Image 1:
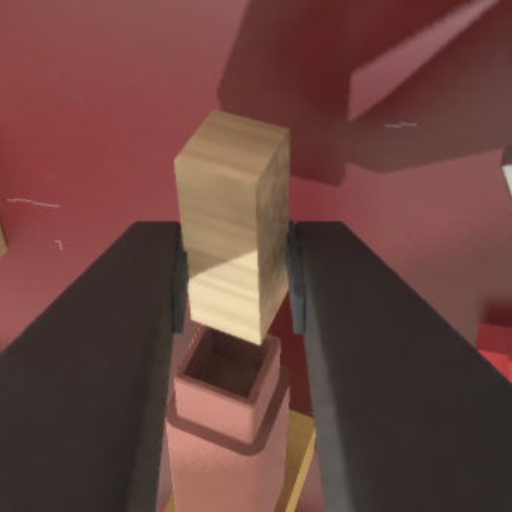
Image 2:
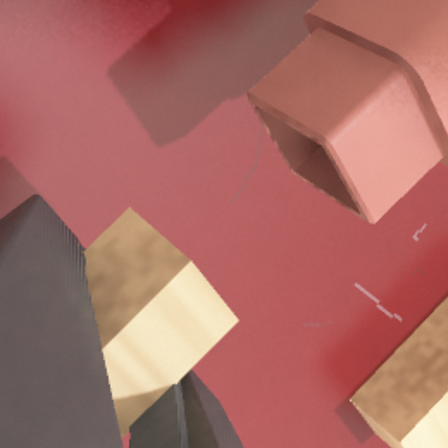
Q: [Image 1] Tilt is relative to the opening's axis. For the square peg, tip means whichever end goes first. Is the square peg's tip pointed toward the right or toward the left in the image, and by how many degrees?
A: Toward the right, 2°

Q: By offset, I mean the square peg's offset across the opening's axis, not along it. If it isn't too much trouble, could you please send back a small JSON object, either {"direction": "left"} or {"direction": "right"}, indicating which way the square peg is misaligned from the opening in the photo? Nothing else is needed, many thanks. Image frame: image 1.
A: {"direction": "right"}

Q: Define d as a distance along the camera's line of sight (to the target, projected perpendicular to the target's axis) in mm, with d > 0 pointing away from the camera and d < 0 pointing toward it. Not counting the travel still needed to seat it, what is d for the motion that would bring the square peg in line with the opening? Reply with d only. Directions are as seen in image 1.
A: 2.4

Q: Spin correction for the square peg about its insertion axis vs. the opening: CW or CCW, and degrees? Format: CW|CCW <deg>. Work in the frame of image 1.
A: CCW 2

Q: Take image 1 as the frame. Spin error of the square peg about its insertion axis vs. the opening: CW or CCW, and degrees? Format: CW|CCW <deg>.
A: CW 2

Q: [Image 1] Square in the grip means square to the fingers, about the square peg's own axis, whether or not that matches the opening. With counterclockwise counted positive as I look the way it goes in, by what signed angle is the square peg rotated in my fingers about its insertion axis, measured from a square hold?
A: -25°

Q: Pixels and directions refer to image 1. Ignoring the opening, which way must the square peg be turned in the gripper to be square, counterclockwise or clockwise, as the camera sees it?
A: It must be turned counterclockwise in the gripper.

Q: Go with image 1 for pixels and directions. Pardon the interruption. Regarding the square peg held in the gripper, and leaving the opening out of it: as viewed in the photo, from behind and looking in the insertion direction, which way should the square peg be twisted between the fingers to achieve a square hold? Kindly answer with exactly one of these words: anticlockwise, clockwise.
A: anticlockwise
